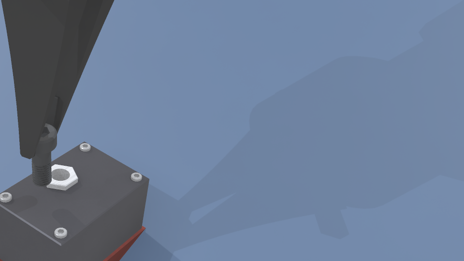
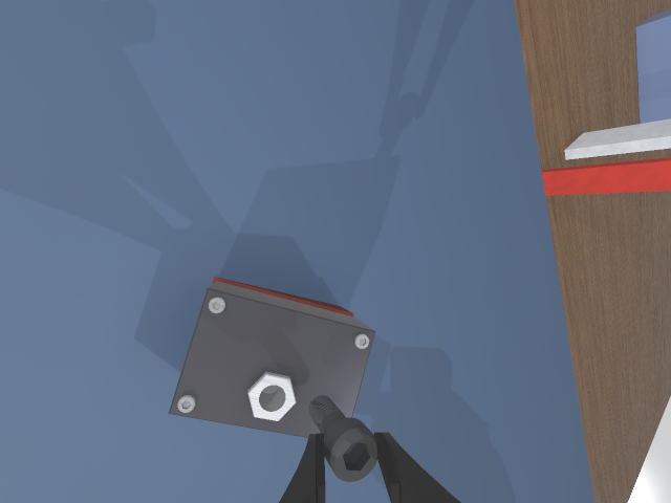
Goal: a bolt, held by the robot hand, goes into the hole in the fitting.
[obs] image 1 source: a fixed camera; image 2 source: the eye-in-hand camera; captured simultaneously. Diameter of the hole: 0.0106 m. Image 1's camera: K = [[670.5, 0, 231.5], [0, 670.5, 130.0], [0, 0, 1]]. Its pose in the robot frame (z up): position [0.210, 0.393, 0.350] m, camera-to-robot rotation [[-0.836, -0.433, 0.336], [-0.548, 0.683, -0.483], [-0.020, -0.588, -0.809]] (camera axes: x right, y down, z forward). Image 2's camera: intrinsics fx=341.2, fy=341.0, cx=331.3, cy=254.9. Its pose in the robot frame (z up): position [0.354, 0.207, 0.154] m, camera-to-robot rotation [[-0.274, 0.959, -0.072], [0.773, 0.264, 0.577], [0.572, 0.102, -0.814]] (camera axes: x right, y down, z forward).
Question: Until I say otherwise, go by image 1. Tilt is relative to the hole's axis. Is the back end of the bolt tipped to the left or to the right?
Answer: left
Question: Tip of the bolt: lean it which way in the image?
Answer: Left
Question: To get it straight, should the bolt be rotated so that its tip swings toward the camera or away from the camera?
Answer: Toward the camera
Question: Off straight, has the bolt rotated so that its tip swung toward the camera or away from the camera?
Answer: Away from the camera
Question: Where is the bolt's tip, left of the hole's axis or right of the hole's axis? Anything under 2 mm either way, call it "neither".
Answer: left
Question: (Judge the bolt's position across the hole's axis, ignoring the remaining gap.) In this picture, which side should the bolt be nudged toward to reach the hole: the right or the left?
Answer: It should be nudged toward the right.
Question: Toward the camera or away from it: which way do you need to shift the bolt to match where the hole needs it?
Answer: Away
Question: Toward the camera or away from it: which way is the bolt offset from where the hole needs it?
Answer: Toward
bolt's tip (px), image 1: [42, 180]
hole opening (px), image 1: [60, 174]
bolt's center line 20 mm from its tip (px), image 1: [41, 153]
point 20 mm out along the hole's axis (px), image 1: [61, 146]
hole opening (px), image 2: [272, 398]
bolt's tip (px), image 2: [320, 407]
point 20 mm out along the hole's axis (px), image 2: [276, 421]
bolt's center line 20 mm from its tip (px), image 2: [338, 432]
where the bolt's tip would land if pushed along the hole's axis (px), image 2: [316, 398]
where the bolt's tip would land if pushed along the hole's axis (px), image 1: [41, 192]
